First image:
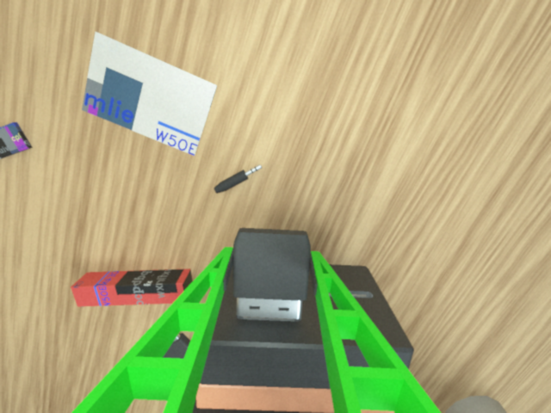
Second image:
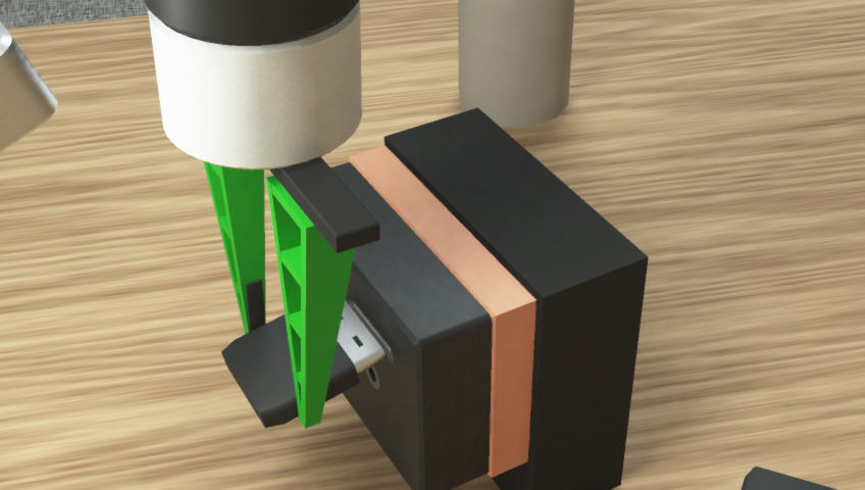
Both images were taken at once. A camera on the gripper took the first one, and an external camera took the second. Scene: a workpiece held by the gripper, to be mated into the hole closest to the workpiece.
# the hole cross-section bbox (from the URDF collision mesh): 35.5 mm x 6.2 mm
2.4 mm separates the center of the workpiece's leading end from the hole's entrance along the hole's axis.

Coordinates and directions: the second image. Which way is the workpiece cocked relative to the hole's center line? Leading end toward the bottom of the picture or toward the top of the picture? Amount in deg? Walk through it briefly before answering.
Leading end at [363, 326]
30 mm back along its center line: [286, 366]
If it were straight, that would be at [283, 355]
The difference has a component of 10.8 px toward the bottom of the picture
At about 2.96 px/mm, that's 10.8 / 2.96 = 3.6 mm
Its rear end leans asin(3.6 / 30) = 7° that way, so its leading end points toward the top of the picture
Answer: Up, 7°
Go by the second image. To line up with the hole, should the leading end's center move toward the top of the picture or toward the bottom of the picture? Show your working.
Leading end at [363, 326], hole at [369, 328]
Gap along the axis ≈ 2.4 mm
Pushed straight in, it lands at [369, 323]
Its miss has a component of 3.9 px toward the top of the picture
Scale that way ≈ 2.88 px/mm
Offset = 3.9 / 2.88 = 1.4 mm
Answer: Down
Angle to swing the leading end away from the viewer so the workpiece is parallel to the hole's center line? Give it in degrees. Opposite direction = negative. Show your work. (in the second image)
If it were straight, the workpiece would be seen about 72° from end-on
It's seen about 79° from end-on
Its rear end leans 79 - 72 = 7° away from the viewer, so its leading end points toward the viewer
Answer: +7
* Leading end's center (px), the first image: [268, 315]
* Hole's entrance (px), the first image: [268, 316]
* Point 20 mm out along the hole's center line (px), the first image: [270, 285]
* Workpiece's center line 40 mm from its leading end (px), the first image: [272, 243]
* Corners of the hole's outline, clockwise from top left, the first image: [237, 310], [300, 313], [301, 321], [235, 318]
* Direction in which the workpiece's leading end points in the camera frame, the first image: [-0.05, 0.98, 0.18]
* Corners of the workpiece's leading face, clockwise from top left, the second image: [340, 292], [385, 350], [388, 361], [343, 303]
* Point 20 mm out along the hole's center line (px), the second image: [317, 347]
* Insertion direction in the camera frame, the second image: [0.87, -0.31, 0.39]
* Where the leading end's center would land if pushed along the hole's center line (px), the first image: [268, 318]
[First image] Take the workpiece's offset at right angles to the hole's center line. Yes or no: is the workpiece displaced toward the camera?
Yes
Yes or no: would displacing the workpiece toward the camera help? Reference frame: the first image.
No
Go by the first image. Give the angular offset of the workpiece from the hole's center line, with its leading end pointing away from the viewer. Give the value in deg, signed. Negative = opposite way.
-10
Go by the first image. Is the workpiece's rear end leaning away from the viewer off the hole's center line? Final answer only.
Yes
